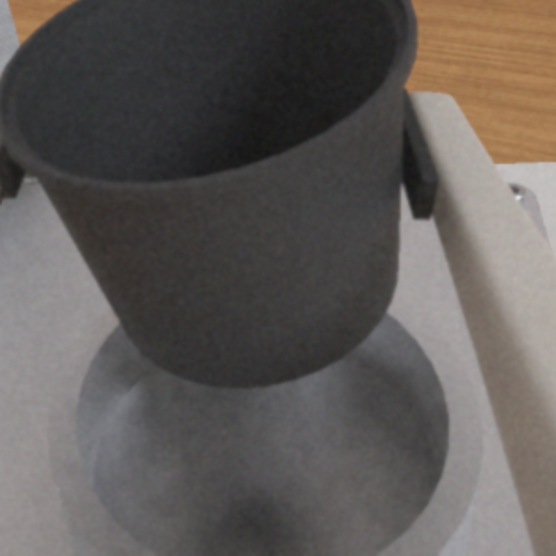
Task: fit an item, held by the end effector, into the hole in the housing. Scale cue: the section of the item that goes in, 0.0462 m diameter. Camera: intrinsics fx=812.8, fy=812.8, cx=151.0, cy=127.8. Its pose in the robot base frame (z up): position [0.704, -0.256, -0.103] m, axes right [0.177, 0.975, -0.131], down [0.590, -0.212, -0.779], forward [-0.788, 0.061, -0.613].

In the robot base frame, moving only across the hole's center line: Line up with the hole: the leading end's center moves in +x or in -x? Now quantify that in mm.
+x, 16.0 mm
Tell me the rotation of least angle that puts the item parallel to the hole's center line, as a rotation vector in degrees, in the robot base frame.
[-8, -1, -1]
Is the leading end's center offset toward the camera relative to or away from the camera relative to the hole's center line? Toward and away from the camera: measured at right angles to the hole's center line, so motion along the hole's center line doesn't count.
away
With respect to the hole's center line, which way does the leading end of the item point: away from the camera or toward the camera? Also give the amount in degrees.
away, 3°
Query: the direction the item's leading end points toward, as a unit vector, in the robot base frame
[0.05, 0.11, -0.99]
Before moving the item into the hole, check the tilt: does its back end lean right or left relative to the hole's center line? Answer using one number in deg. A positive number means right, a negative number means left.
-7
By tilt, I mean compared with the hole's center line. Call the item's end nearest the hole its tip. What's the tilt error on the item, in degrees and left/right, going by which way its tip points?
7° right
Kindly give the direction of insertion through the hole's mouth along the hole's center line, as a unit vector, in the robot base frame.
[0.07, -0.03, -1.00]
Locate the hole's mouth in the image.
(256, 398)
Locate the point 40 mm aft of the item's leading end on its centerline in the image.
(199, 63)
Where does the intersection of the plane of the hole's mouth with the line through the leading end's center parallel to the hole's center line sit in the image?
(254, 317)
